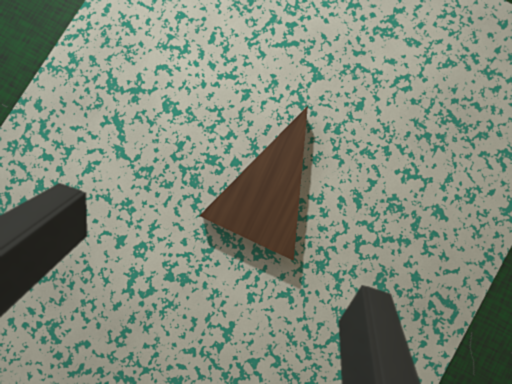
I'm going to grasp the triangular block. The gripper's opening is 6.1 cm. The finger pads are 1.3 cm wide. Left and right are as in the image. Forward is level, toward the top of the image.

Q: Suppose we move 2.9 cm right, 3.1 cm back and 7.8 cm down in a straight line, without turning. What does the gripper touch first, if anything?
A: Nothing
